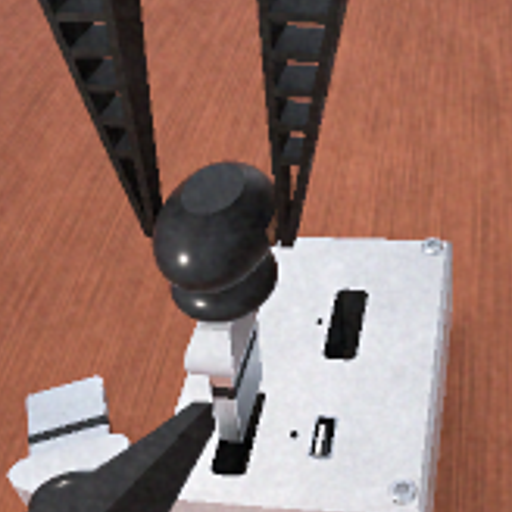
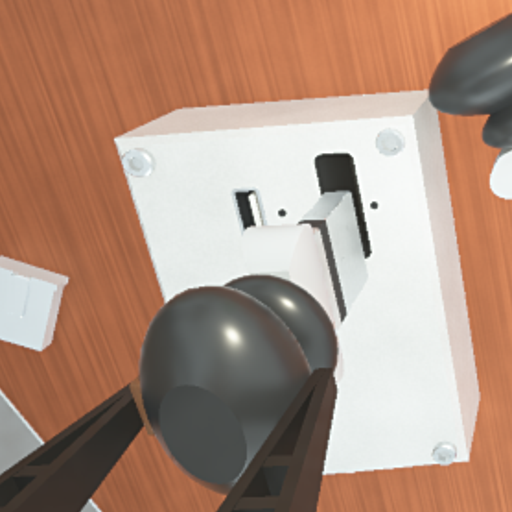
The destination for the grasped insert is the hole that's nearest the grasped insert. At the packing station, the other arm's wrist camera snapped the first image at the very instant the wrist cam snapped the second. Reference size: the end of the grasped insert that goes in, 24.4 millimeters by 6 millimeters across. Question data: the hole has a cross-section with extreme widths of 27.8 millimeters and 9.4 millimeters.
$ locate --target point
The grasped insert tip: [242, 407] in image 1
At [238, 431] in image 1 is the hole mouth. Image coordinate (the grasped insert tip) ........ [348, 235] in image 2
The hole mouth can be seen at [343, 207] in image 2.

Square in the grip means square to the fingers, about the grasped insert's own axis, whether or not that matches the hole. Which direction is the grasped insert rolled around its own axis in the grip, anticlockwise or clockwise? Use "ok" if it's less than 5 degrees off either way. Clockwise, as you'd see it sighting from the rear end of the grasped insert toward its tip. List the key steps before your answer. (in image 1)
Across its tip, its midline runs from [231, 406] to [252, 409]
Square in the fingers, that would run from [231, 406] to [252, 409]
So it's rolled about 0°
Final answer: ok
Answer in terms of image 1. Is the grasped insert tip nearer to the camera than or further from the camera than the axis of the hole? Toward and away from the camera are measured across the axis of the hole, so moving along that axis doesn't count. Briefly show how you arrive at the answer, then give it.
Image 1: tip at [242, 407], hole at [238, 431]
Image 2: tip at [348, 235], hole at [343, 207]
Let g be the gap along the axis, d the offset away from image 1's camera, and s the offset to the right in image 1
s ≈ 2.4 mm
In image 1 it looks 5.7 mm out along the axis: 0.64 g + 0.76 d - 0.01 s = 5.7
In image 2 it looks 4.9 mm across the axis (right is positive): 0.93 d - 0.36 s = 4.9
Solving: g = 1.6 mm, d = 6.2 mm
Final answer: further
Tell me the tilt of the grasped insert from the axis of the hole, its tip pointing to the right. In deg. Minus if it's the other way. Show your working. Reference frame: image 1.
Tip at [242, 407]
50 mm back along its center line: [221, 254]
If it were straight, that would be at [204, 262]
The difference has a component of 18.3 px to the right
At about 4.51 px/mm, that's 18.3 / 4.51 = 4.1 mm
Its rear end leans asin(4.1 / 50) = 5° that way, so its tip points to the left
Final answer: -5
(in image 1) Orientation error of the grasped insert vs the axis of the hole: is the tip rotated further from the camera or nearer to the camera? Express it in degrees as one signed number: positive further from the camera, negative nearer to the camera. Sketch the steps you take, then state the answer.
If it were straight, the grasped insert would be seen about 42° from end-on
It's seen about 44° from end-on
Its rear end leans 44 - 42 = 2° further from the camera, so its tip points nearer to the camera
Final answer: -2
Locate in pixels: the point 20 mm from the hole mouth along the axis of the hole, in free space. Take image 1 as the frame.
[224, 379]
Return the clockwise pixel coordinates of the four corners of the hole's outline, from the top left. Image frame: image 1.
[233, 389], [266, 391], [245, 477], [208, 474]
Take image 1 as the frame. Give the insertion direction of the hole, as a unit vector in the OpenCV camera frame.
[0.06, 0.65, 0.76]
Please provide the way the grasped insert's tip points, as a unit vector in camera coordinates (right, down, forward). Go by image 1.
[-0.01, 0.69, 0.73]
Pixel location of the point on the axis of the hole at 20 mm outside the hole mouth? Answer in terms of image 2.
[316, 241]
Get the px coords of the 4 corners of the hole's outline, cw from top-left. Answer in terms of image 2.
[312, 154], [352, 151], [373, 258], [335, 261]
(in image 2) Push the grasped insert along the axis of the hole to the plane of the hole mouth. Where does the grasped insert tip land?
[350, 233]
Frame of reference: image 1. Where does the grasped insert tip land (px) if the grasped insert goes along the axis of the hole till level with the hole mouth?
[242, 411]
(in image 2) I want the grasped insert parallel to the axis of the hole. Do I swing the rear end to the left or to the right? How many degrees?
right, 3 degrees
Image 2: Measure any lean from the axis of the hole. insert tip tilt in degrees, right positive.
3
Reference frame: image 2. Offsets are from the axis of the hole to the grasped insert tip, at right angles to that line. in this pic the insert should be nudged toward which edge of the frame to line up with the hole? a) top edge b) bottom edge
a
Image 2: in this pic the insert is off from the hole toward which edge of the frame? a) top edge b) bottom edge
b
